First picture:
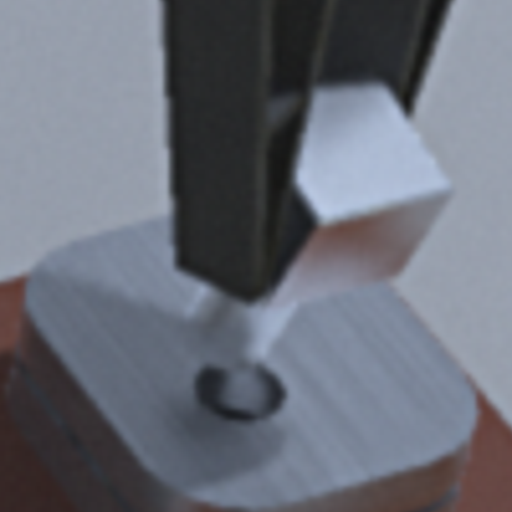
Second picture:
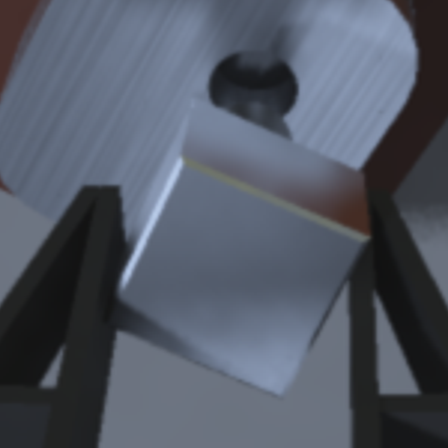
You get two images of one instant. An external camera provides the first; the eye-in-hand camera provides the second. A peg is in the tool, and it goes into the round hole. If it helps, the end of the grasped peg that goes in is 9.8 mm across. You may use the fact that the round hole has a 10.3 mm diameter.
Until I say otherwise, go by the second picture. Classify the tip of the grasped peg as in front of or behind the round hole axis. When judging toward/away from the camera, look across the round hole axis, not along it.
Behind
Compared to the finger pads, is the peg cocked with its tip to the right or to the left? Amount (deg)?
0.8 degrees left
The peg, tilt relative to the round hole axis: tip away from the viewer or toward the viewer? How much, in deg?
15.4 degrees away
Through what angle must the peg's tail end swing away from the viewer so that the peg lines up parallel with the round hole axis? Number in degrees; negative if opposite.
15.4
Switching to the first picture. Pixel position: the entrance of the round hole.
[239, 390]
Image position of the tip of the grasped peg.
[224, 335]
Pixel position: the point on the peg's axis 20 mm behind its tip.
[290, 230]
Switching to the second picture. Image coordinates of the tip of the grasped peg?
[248, 144]
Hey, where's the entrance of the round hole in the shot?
[253, 89]
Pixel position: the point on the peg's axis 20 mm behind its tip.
[240, 213]
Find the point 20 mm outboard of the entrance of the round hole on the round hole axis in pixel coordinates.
[244, 196]
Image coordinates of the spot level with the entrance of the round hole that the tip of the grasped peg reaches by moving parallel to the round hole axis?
[250, 112]
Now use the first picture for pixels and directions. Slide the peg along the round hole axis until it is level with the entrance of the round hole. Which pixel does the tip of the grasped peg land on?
[216, 376]
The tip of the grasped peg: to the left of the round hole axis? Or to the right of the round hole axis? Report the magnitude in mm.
2.8 mm left
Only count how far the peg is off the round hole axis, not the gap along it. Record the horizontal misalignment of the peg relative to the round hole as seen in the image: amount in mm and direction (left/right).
2.8 mm left
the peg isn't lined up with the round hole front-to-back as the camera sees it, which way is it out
back, away from the camera
